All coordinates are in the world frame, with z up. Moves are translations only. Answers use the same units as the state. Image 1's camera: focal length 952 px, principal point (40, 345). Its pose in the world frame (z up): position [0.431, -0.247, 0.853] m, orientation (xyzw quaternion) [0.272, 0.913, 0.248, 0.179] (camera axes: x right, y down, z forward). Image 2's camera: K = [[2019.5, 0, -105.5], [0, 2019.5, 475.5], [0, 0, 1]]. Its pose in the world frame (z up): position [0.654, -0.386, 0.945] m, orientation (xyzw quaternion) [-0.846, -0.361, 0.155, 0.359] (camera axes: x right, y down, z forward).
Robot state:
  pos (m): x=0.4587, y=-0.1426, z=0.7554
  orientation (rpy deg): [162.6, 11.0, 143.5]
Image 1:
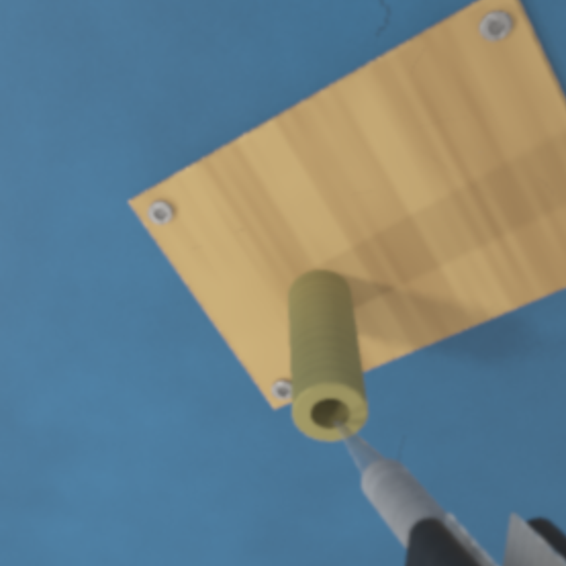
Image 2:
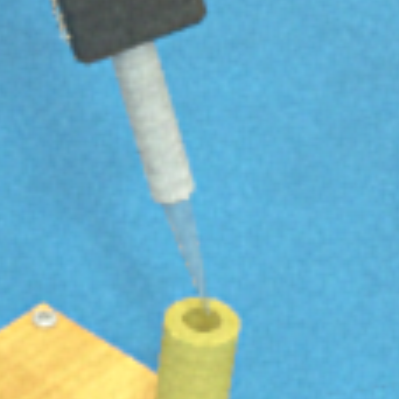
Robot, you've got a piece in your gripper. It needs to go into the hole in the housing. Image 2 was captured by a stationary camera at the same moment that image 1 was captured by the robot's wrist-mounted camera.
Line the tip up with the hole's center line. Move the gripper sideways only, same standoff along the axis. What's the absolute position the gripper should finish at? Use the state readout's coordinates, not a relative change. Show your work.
Now at x=0.4587, y=-0.1426, z=0.7554
Move by x=0.0003, y=-0.0022, z=0.0000
x: 0.4587 + 0.0003 = 0.4590
y: -0.1426 - 0.0022 = -0.1448
z: 0.7554 + 0.0000 = 0.7554
Answer: x=0.4590, y=-0.1448, z=0.7554
